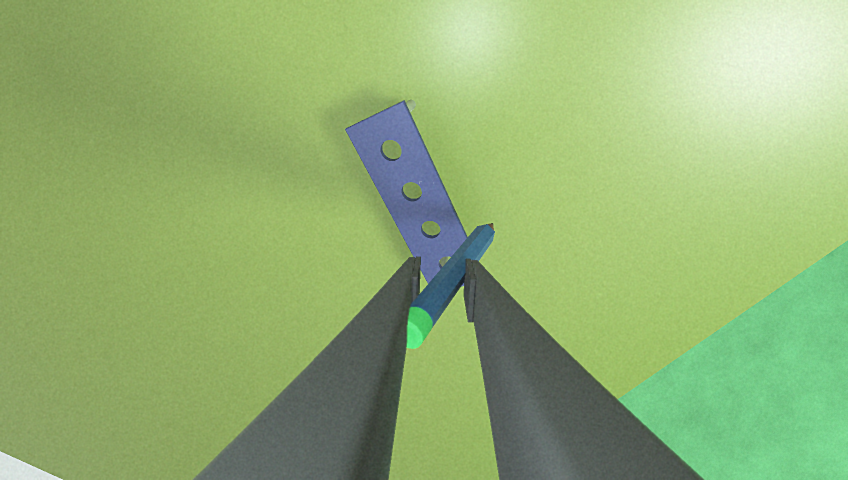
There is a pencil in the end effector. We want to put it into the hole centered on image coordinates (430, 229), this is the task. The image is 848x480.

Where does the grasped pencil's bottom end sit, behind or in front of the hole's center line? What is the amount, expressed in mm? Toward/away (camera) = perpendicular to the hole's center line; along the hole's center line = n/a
13.7 mm in front

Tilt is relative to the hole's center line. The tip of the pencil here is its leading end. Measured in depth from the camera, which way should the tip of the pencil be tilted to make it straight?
Toward the camera

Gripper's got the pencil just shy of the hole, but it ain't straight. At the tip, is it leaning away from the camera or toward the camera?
Away

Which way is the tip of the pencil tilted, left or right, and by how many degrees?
Right, 15.3 degrees

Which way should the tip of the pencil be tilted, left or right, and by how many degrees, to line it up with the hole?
Left, 15.3 degrees

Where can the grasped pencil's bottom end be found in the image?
[492, 223]

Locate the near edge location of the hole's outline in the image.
[431, 221]

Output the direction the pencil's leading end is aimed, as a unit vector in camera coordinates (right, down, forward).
[0.41, -0.38, 0.83]

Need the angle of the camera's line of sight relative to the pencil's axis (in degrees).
26.0

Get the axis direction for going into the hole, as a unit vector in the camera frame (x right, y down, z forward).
[0.16, -0.48, 0.86]
